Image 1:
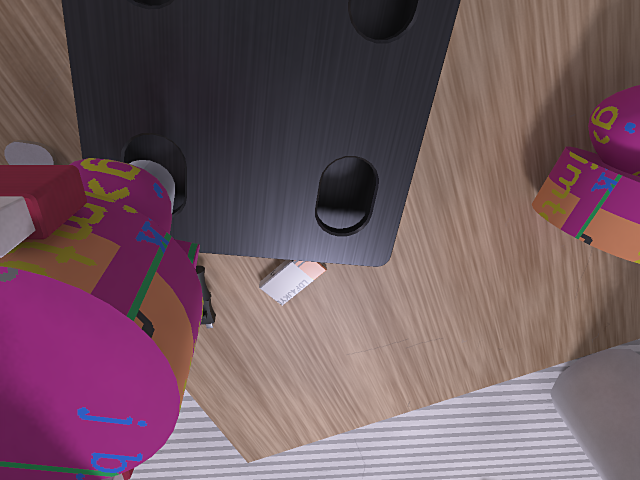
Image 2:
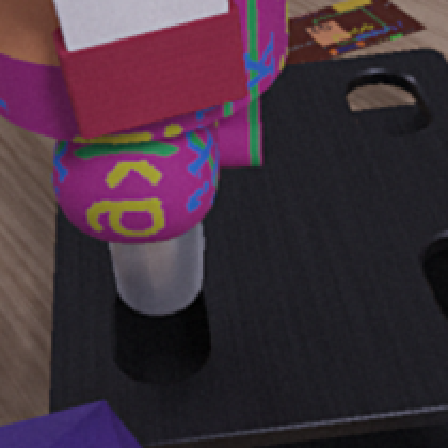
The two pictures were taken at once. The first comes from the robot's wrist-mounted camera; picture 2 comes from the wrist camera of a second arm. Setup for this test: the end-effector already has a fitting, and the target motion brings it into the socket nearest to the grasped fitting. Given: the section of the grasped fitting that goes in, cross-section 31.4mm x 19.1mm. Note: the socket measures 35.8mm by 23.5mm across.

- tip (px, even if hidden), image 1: [147, 199]
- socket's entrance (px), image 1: [154, 178]
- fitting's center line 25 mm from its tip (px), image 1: [125, 231]
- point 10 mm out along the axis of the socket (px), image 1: [148, 188]
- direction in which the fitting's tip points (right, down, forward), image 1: [-0.07, -0.50, 0.86]
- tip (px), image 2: [162, 265]
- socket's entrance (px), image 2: [161, 321]
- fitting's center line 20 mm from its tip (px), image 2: [153, 201]
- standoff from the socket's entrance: 20 mm
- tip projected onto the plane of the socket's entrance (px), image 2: [169, 320]
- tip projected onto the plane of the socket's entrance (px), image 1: [160, 179]
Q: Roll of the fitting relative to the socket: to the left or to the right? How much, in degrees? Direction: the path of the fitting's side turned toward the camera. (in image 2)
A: 8° left
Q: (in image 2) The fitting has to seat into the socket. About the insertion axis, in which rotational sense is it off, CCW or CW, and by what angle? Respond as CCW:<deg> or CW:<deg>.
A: CW:8
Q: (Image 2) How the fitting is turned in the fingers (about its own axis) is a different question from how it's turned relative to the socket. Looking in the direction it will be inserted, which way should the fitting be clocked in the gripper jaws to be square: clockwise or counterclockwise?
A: Counterclockwise
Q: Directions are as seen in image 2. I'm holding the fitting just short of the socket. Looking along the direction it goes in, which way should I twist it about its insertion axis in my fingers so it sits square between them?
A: Counterclockwise
